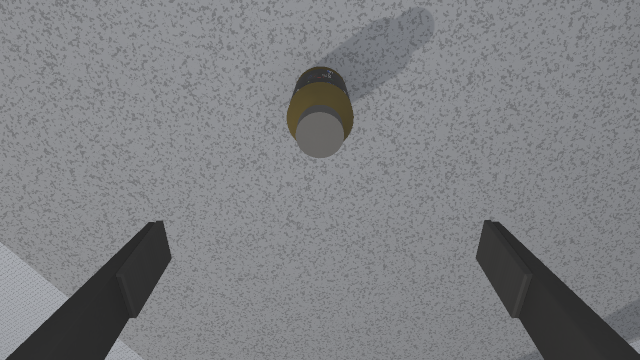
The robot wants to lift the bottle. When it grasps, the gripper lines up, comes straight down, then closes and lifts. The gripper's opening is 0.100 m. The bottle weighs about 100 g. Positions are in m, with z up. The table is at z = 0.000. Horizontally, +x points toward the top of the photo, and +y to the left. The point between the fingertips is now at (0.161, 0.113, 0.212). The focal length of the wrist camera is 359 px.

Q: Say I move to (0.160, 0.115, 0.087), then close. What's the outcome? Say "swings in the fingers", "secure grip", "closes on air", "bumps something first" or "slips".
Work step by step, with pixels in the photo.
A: Open fingertips: (240, 124) and (398, 124)
Their height above the table: 0.087 m
Way in: clear.
The fingers overlap it by 0.023 m from their tips.
Width at the pads: 0.031 m
Once gripped, the pads press on it about 30° from head-on.
Weight: about 100 g
Center of mass: (320, 107), 0.000 m horizontally from the middle of where it's gripped
The pads can hold that.
Answer: secure grip
